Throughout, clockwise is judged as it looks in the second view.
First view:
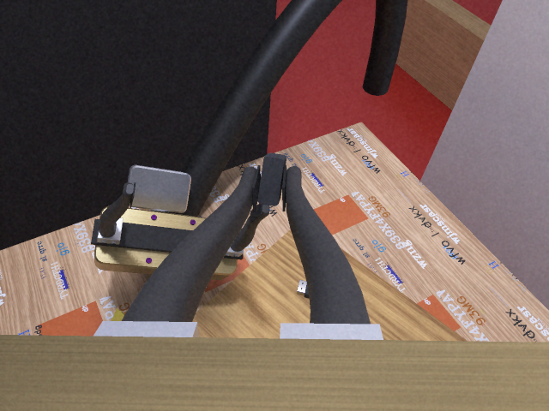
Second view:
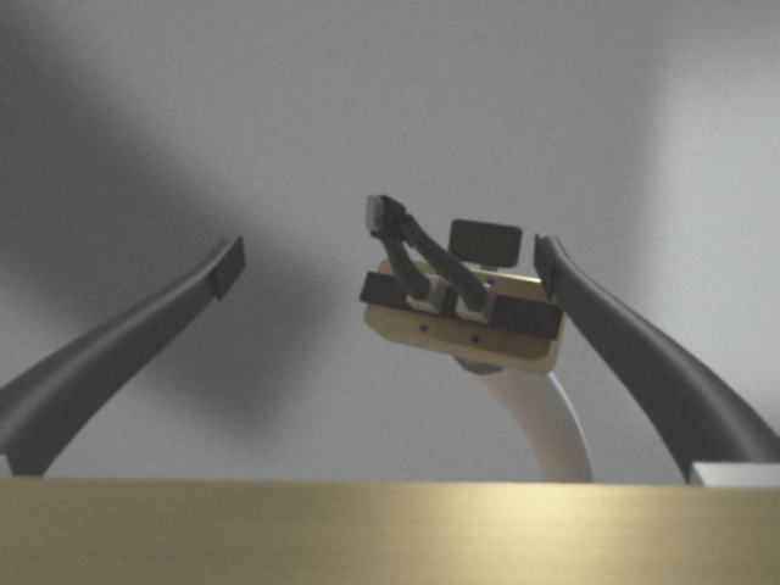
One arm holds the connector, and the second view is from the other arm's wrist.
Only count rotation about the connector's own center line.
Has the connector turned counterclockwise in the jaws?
Yes

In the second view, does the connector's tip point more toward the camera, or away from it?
Toward
